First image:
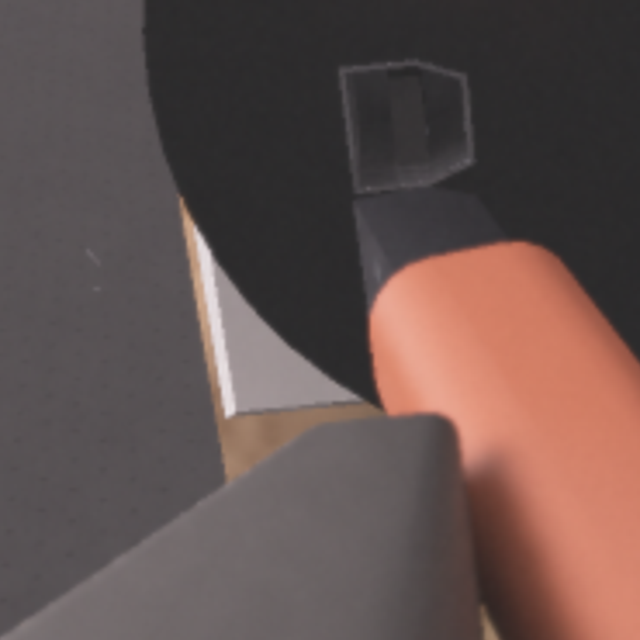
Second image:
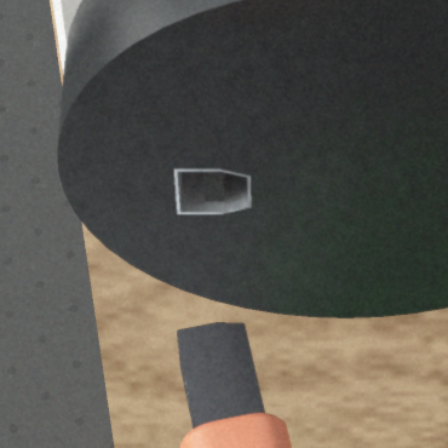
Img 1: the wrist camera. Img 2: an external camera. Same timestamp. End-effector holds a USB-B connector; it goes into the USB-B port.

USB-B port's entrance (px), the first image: (408, 125)
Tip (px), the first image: (420, 248)
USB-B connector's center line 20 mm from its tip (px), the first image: (514, 399)
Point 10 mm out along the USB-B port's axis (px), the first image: (412, 182)
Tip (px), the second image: (211, 341)
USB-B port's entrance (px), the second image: (213, 191)
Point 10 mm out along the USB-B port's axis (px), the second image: (211, 267)
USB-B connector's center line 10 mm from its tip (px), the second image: (229, 422)
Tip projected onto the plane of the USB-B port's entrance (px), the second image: (215, 194)
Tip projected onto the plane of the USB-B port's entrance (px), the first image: (413, 132)

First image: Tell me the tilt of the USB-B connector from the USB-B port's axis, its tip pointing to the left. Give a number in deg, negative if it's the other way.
12

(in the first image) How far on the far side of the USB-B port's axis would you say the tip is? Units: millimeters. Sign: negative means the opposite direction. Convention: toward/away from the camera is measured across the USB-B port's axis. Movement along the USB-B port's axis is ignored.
0.5

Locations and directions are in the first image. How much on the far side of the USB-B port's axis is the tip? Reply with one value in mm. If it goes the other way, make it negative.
0.5

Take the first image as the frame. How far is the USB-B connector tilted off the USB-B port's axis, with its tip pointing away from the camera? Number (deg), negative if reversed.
1

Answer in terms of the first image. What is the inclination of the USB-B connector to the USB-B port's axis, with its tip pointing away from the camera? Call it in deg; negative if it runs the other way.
1

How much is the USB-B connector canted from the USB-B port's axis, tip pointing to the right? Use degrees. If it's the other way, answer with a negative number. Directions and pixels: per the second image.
-12

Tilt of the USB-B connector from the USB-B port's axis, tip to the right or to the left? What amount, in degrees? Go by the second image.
12° left
